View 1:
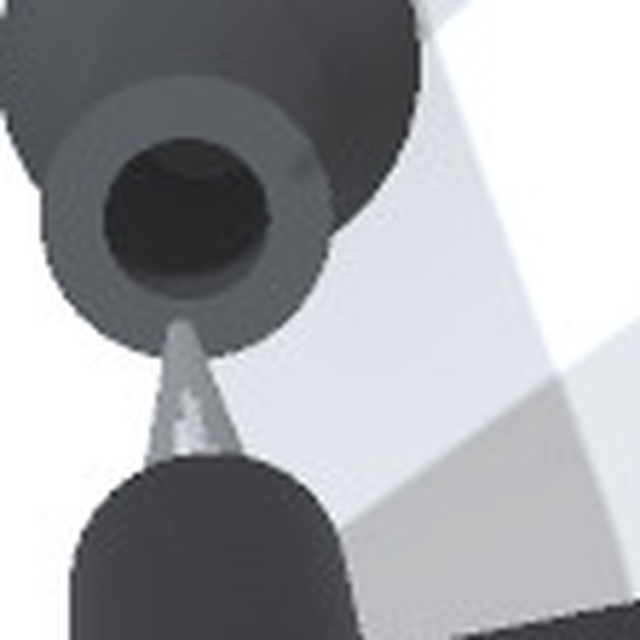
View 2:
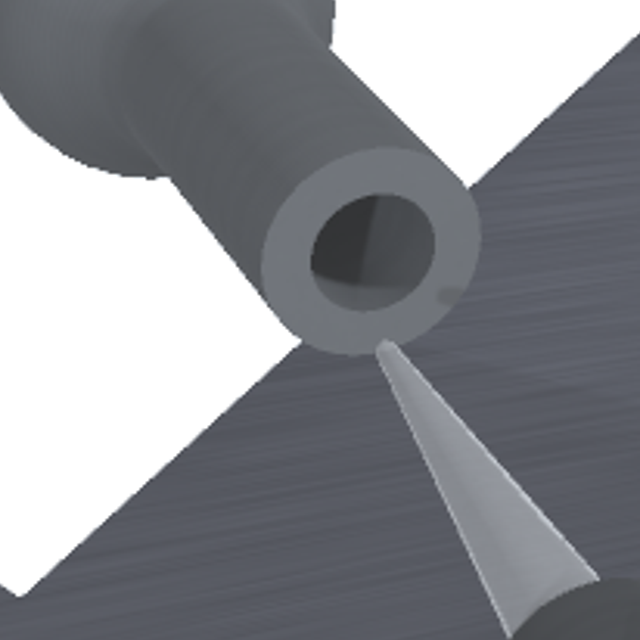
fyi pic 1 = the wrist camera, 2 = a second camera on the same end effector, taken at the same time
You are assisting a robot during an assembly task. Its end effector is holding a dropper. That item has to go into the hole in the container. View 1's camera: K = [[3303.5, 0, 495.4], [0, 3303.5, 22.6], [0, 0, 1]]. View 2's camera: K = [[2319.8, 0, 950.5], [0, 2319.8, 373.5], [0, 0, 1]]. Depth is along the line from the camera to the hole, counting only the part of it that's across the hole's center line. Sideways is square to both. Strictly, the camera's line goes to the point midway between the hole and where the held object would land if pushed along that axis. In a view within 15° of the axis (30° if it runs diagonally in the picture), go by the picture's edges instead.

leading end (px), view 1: (180, 332)
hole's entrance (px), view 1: (186, 219)
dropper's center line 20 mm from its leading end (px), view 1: (195, 468)
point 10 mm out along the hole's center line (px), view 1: (180, 261)
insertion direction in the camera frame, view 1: [-0.06, -0.16, 0.99]
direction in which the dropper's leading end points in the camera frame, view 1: [-0.13, -0.22, 0.97]
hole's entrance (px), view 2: (373, 253)
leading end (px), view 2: (385, 349)
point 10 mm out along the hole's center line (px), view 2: (428, 315)
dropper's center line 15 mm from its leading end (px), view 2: (467, 475)
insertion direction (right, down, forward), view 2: [-0.55, -0.46, 0.70]
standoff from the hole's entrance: 10.5 mm
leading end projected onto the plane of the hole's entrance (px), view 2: (329, 282)
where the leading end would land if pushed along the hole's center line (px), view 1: (187, 284)
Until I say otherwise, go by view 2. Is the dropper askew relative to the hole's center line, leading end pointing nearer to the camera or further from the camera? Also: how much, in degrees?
nearer, 3 degrees
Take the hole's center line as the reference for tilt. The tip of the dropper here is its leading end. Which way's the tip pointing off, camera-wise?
Toward the camera.
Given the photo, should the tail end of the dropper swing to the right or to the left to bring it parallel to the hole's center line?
right
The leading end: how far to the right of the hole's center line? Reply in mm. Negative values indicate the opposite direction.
-3.7
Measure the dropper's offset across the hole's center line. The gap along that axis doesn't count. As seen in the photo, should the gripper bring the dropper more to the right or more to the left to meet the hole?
It should bring it more to the right.
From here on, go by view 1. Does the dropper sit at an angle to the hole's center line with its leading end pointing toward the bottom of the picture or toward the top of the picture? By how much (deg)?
up, 4 degrees
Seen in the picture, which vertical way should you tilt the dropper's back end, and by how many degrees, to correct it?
Up, 4°
